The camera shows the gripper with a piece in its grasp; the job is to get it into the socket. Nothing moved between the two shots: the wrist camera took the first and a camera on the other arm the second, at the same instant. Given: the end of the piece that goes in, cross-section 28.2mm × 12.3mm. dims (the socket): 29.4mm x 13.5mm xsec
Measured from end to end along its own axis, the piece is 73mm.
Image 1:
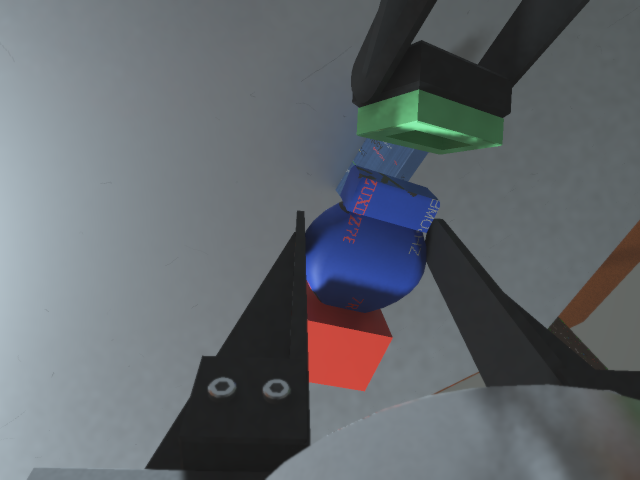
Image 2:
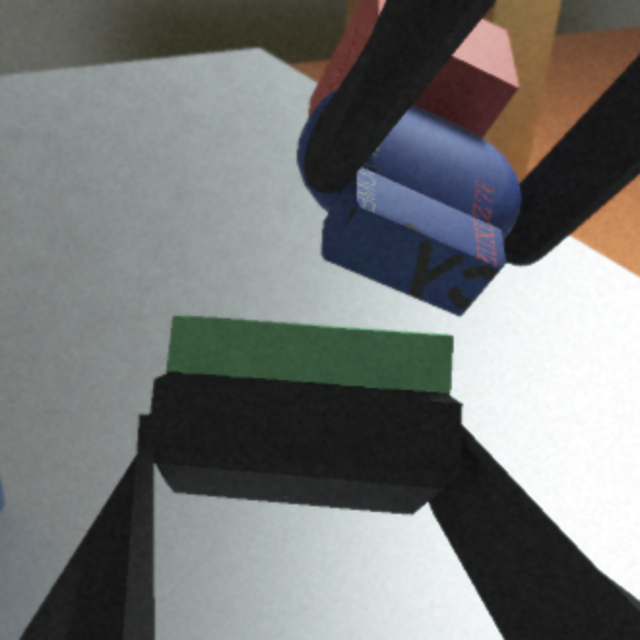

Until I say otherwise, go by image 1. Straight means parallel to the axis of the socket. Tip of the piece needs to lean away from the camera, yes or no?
Yes
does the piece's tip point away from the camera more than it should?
no
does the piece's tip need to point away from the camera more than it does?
yes
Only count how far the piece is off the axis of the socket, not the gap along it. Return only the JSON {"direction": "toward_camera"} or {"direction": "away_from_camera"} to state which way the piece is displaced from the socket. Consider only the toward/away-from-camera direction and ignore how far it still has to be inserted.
{"direction": "toward_camera"}
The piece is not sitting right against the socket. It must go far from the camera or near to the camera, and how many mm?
Far from the camera, by 13 mm.
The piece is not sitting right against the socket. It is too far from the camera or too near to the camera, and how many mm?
Too near to the camera, by 13 mm.
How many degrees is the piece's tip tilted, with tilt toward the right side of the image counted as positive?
21.3°
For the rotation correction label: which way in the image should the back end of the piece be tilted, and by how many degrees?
Right, 21.3°
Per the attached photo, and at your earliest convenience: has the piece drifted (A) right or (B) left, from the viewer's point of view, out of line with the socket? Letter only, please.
B
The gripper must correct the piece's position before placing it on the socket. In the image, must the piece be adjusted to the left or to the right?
To the right
